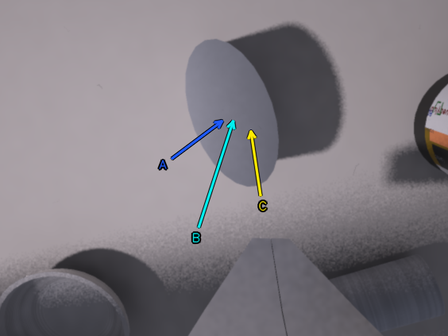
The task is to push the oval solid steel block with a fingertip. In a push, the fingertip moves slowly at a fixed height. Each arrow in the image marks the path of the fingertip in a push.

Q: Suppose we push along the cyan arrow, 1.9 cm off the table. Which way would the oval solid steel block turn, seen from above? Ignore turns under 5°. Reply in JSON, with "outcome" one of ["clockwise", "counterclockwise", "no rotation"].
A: {"outcome": "counterclockwise"}
